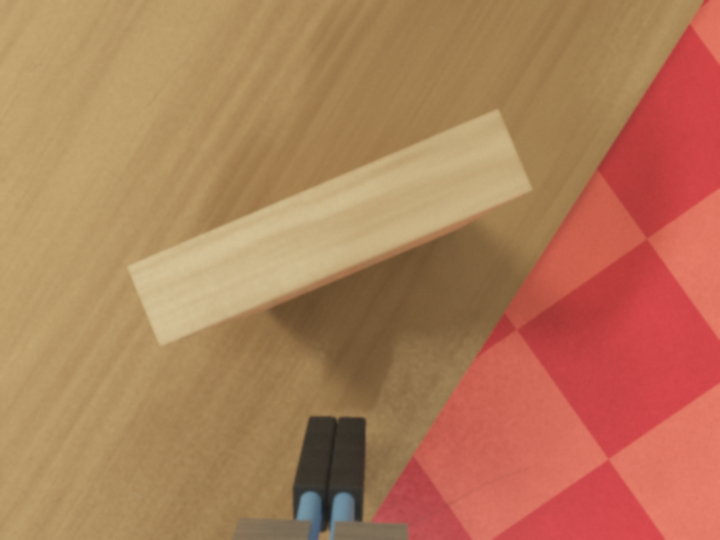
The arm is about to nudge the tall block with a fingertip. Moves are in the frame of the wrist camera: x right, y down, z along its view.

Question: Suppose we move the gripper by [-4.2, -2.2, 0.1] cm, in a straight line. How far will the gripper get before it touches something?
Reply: All the way
